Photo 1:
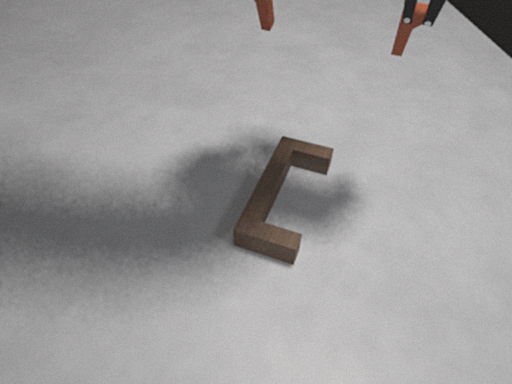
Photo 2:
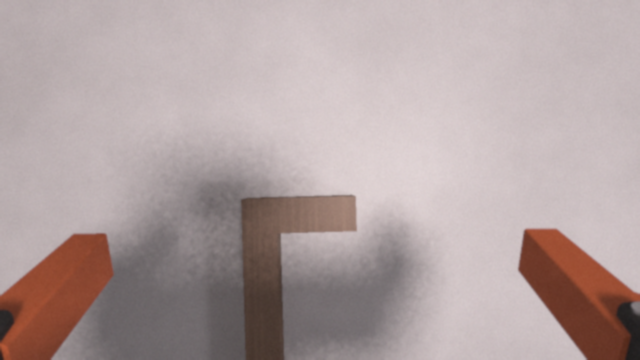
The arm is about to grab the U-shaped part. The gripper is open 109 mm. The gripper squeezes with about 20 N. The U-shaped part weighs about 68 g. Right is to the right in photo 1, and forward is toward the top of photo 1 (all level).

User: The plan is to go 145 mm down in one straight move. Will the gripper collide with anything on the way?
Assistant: No.
